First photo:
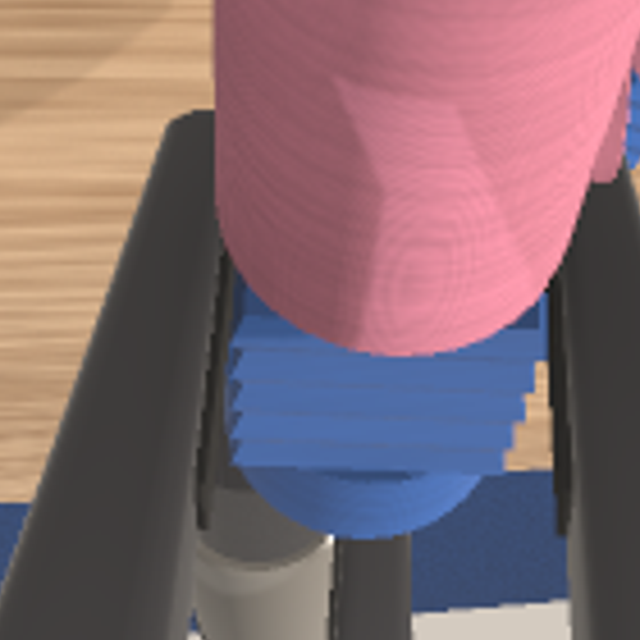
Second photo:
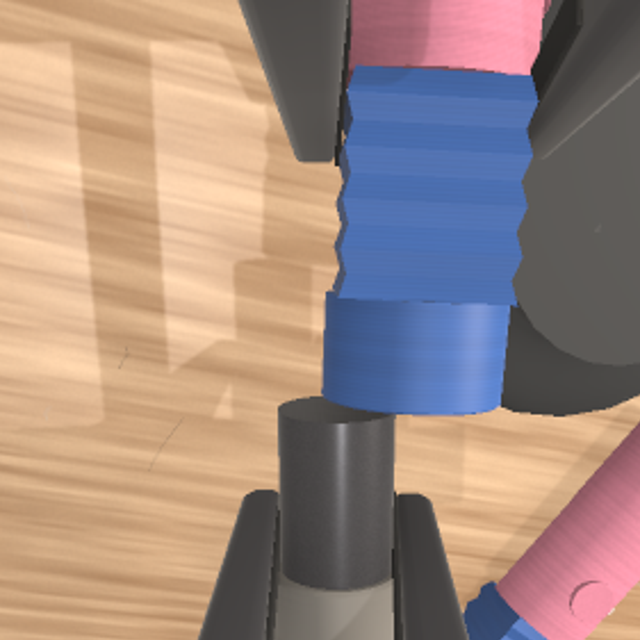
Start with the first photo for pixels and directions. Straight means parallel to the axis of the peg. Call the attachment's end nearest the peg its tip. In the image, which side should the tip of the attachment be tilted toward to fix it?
Right
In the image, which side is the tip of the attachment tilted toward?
Left
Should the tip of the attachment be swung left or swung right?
It should be swung right.
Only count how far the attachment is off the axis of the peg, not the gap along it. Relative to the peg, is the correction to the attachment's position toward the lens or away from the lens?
Away from the lens
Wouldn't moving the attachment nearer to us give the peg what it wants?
No
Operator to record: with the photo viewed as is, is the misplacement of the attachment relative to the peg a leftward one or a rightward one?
Rightward
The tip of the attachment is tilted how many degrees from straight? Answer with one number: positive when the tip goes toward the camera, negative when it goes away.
+3°
